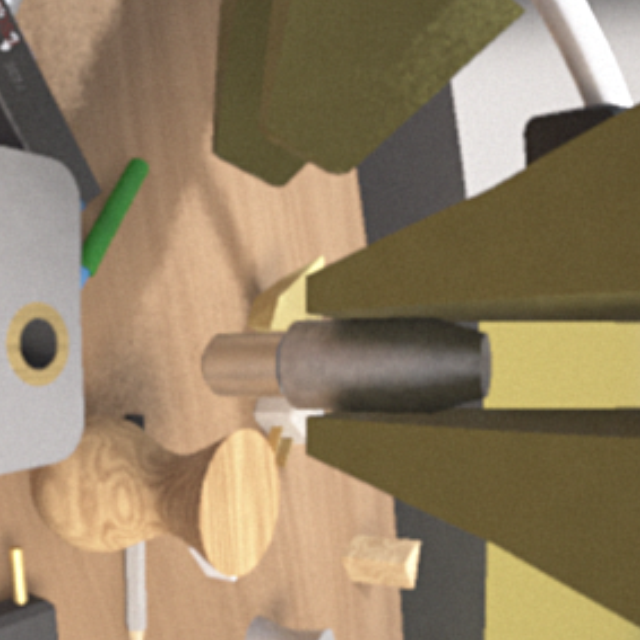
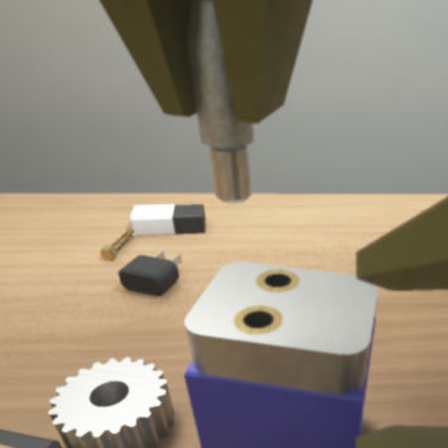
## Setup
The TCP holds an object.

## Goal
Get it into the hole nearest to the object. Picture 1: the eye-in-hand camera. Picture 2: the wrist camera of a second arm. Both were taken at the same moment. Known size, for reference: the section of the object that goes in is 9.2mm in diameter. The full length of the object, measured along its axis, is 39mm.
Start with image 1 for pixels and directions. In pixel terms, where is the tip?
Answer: [213, 364]
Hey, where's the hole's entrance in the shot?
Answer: [38, 344]
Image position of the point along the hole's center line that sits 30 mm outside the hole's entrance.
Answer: [169, 340]
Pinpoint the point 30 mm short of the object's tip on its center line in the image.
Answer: [414, 365]
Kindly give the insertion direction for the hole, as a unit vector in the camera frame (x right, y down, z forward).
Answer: [-0.86, 0.00, 0.50]
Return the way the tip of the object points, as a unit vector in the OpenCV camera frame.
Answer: [-0.87, 0.00, 0.49]
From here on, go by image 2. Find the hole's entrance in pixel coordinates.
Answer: [258, 319]
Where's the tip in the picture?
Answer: [234, 198]
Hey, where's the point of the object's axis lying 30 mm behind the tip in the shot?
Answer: [219, 57]
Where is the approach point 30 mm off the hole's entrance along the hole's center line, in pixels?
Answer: [251, 227]
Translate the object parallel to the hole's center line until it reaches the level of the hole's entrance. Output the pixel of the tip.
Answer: [246, 319]
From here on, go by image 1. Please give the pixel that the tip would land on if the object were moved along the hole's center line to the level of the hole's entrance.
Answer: [42, 364]
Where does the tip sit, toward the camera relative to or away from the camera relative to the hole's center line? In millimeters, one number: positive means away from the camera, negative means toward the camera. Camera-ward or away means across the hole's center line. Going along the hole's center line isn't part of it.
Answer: 1
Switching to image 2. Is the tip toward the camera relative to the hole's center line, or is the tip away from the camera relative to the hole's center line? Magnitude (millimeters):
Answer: away, 1 mm
